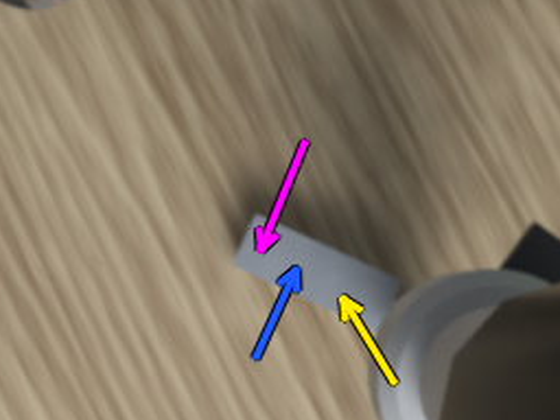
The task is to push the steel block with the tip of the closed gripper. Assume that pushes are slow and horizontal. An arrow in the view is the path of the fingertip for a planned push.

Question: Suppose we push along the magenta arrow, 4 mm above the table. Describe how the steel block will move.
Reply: It slides, and turns counterclockwise by about 25° (seen from above).
